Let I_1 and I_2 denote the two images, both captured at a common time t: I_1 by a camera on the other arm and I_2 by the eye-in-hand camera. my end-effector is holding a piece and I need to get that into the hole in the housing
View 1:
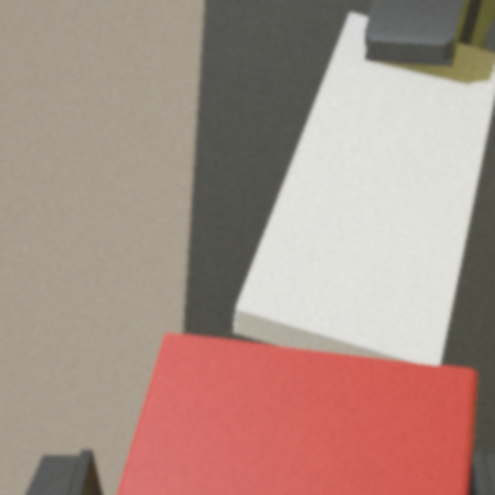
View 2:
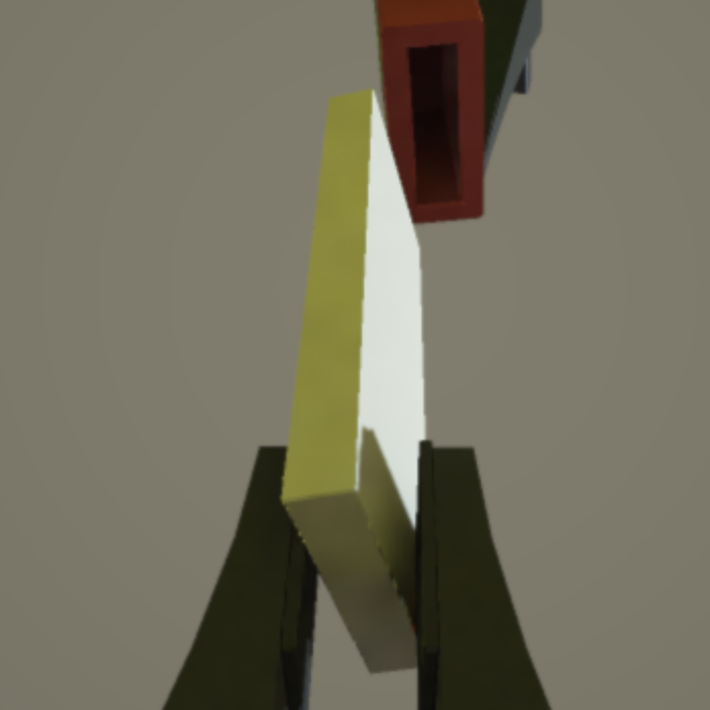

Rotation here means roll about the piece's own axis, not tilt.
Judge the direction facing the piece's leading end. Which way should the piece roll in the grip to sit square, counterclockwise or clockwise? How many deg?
14° counterclockwise

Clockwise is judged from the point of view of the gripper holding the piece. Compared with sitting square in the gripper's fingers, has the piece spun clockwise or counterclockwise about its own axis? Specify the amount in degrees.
14° counterclockwise
